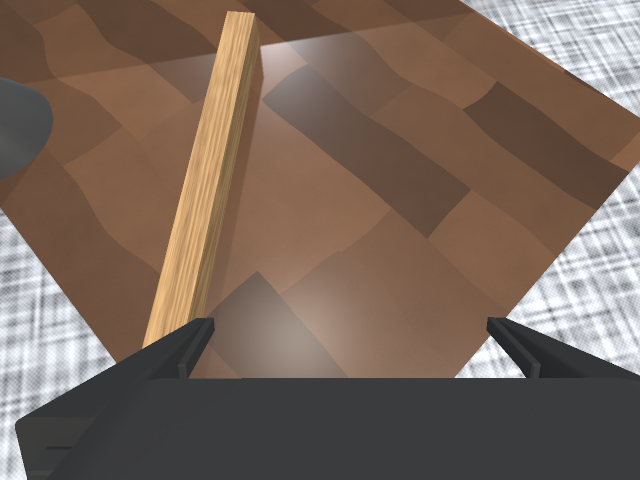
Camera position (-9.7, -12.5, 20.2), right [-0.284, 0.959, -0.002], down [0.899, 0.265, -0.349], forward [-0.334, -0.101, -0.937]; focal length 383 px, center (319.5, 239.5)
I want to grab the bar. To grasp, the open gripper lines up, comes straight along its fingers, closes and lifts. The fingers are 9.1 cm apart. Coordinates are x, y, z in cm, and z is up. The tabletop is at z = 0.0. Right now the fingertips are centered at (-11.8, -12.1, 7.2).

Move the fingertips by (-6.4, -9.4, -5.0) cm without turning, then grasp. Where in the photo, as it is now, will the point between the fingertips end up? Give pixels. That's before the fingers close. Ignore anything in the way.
(206, 171)

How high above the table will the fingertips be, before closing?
2.2 cm

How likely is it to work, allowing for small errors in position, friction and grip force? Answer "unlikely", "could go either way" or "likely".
likely

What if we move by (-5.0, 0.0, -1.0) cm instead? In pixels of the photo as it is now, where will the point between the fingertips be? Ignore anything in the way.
(380, 206)

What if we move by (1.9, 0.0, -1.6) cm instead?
(333, 381)

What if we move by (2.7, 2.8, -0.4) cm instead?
(413, 435)

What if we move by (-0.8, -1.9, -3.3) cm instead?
(307, 303)

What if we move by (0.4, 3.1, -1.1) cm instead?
(431, 364)

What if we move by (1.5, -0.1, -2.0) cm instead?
(332, 368)

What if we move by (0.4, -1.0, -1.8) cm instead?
(319, 332)

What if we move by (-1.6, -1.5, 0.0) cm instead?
(321, 266)
